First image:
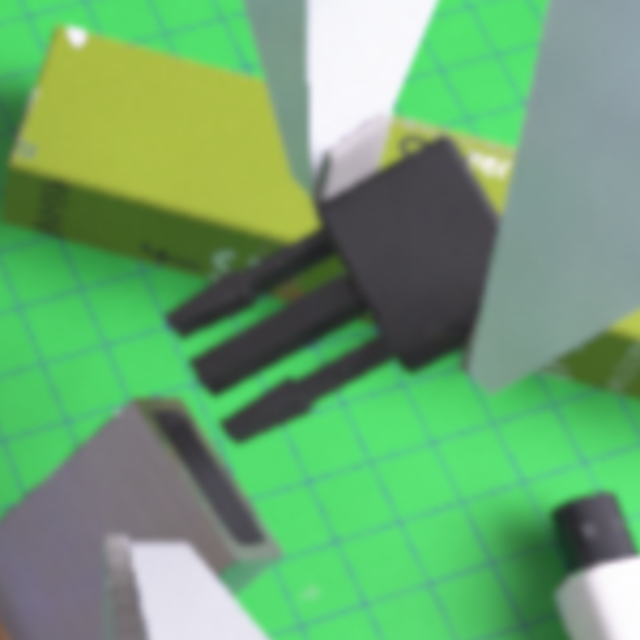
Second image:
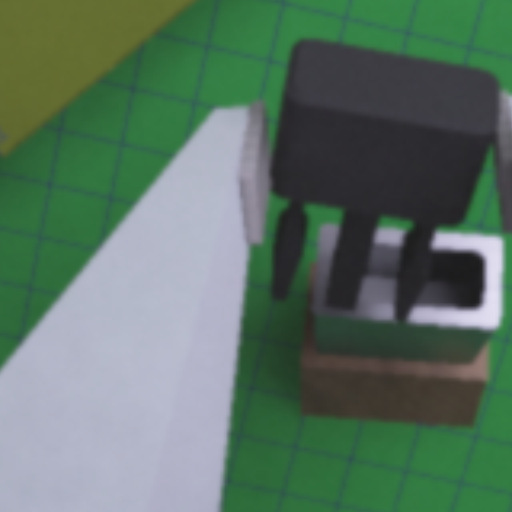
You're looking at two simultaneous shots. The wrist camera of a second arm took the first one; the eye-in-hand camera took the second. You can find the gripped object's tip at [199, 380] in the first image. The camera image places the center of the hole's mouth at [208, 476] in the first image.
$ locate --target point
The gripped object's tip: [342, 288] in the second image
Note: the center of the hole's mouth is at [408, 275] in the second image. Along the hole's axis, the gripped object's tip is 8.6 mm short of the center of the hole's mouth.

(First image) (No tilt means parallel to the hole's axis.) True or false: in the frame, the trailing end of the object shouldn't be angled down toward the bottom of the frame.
True
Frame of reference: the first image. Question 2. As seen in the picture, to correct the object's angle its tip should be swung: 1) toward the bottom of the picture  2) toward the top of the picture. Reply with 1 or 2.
1
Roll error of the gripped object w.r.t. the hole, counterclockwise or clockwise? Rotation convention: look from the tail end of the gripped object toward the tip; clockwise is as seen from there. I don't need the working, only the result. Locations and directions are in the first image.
clockwise
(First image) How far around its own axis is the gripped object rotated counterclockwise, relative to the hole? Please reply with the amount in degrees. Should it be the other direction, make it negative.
-3
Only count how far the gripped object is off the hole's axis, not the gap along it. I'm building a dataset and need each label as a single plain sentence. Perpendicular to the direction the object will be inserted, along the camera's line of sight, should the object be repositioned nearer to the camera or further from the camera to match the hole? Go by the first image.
It should be repositioned further from the camera.
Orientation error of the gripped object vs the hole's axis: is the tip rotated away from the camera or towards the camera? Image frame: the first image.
towards
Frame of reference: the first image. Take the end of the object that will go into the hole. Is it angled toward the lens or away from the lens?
Toward the lens
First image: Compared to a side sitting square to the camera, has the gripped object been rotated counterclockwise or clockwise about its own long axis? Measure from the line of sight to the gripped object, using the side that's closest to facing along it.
clockwise
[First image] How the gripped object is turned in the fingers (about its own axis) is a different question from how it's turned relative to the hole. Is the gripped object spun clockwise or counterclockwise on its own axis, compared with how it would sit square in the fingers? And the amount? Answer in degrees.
clockwise, 6°
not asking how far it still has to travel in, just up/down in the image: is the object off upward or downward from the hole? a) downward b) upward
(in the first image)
b
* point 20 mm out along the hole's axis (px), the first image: [315, 383]
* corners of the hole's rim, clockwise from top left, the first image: [147, 409], [181, 409], [269, 543], [236, 546]
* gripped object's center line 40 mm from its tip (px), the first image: [475, 228]
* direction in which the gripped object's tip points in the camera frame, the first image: [-0.86, 0.49, 0.18]
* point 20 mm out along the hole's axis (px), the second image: [416, 242]
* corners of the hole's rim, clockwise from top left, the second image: [334, 239], [487, 251], [484, 311], [328, 300]
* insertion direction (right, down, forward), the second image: [-0.06, 0.42, 0.91]
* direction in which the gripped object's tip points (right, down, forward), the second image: [-0.18, 0.71, 0.68]
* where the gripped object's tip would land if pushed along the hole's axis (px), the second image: [341, 300]
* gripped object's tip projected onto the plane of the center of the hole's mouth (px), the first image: [154, 420]
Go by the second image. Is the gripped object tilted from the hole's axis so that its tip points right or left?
left
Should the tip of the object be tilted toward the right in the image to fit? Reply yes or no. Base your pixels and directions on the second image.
yes
